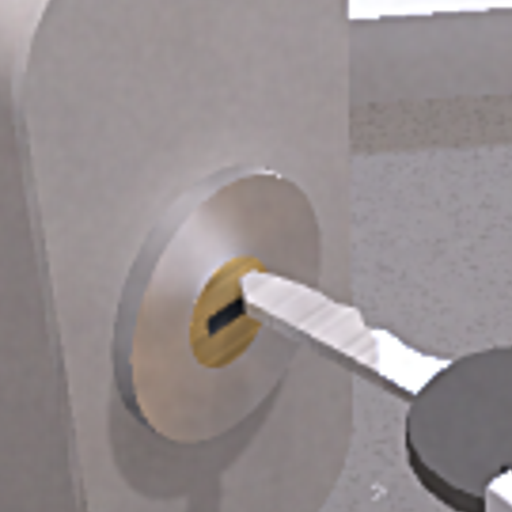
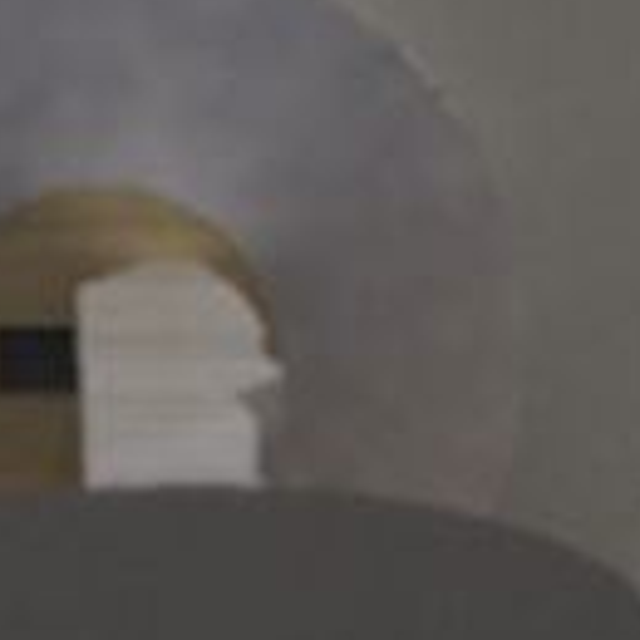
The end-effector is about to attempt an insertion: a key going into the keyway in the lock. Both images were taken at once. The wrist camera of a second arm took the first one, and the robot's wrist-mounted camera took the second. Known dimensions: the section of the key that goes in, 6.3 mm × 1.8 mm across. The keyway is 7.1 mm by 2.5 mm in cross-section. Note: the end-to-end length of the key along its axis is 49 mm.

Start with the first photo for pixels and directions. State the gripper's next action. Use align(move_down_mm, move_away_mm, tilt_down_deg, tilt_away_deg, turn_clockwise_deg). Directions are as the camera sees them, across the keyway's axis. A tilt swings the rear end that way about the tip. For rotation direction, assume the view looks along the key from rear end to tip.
align(3.5, -0.1, -2, -1, 0)
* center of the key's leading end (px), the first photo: x=246, y=281
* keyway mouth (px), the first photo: x=230, y=312
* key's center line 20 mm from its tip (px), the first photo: x=392, y=360
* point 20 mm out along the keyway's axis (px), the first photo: x=376, y=384
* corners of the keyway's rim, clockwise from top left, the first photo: x=206, y=318, x=252, y=286, x=253, y=307, x=208, y=338
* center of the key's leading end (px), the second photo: x=171, y=290
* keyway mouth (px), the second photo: x=96, y=361
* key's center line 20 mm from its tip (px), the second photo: x=192, y=470
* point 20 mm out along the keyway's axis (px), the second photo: x=117, y=524
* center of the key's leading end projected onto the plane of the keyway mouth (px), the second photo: x=171, y=289
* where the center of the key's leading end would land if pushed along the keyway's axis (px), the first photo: x=244, y=281
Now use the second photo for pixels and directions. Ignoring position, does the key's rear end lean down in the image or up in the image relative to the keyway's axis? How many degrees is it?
2° down
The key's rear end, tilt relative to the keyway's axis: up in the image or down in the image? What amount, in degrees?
2° down
